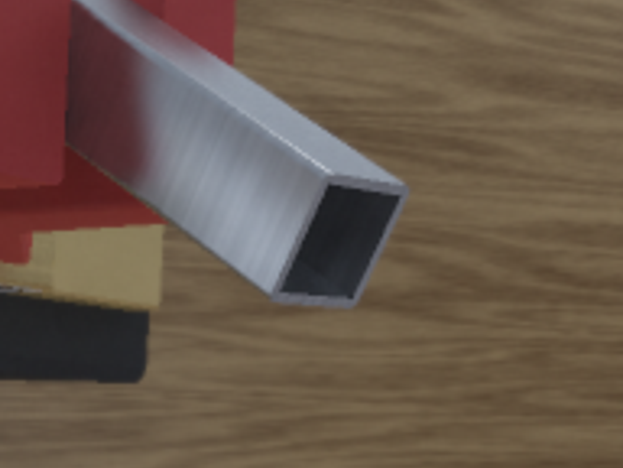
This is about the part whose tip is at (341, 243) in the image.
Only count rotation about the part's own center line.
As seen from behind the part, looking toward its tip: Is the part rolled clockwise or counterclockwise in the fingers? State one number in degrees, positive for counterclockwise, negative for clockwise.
-3
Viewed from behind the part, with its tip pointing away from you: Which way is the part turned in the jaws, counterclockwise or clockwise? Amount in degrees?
clockwise, 3°
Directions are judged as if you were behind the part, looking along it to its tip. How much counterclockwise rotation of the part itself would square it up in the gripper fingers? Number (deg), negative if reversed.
3
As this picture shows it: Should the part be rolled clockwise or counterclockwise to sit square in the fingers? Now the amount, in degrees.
clockwise, 3°
